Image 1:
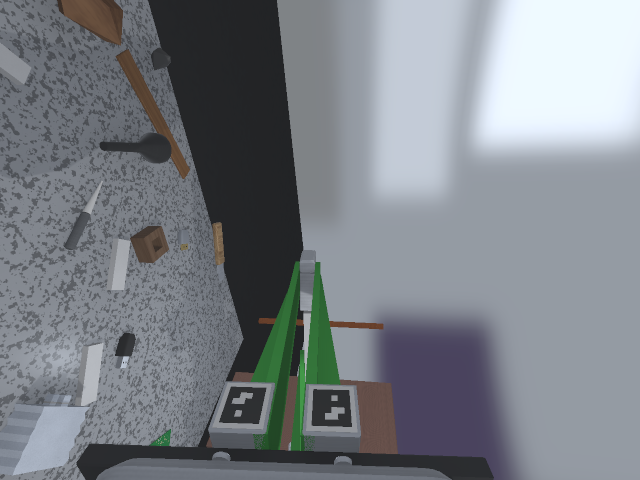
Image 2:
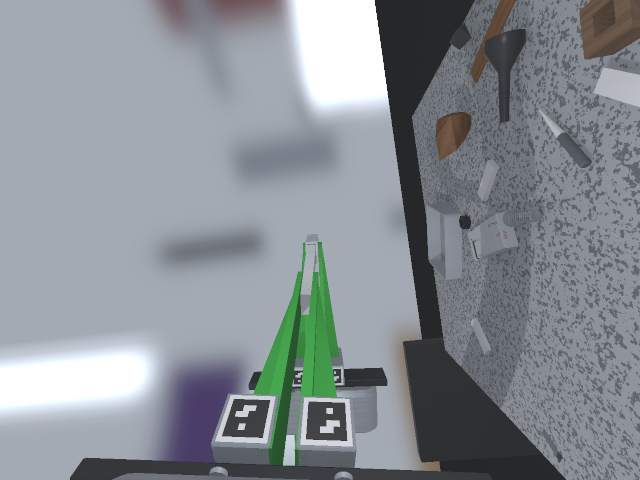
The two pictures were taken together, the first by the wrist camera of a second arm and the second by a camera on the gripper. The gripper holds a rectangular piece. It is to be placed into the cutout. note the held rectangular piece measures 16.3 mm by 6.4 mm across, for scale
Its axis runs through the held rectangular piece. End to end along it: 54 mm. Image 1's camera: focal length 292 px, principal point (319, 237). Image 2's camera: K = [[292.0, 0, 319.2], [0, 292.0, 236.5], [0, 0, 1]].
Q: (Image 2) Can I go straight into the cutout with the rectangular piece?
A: Not yet. Swing the rectangular piece's rear end 2 degrees right and 21 degrees up in the image, pivoting on its tip. Twist it 3 degrees counterclockwise, as seen from its rear end. Shift the rectangular piece 0.2 cm down in the image. Then push it straight in.

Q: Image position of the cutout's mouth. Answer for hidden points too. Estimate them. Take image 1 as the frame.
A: (308, 303)

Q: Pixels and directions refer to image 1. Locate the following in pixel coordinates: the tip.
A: (308, 310)

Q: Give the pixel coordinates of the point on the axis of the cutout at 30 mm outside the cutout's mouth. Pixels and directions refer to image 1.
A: (308, 339)

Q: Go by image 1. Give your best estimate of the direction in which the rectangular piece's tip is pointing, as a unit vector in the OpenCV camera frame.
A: [-0.03, -1.00, 0.03]

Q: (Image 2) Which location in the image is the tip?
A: (311, 254)

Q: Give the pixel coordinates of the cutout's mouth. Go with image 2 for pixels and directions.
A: (311, 254)

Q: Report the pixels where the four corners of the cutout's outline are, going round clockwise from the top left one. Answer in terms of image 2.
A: (307, 243), (315, 243), (316, 264), (308, 264)

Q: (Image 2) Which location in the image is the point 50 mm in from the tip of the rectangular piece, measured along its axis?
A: (306, 300)

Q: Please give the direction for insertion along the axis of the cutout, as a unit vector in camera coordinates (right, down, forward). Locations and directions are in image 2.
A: [0.00, -0.18, 0.98]

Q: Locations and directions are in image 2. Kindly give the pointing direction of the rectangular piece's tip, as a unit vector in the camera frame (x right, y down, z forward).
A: [0.04, -0.52, 0.86]

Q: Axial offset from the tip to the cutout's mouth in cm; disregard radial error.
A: 0.7 cm

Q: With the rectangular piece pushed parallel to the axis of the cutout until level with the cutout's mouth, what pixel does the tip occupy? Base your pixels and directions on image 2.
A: (311, 251)

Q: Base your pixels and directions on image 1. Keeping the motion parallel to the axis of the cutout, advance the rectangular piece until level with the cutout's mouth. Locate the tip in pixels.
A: (308, 301)
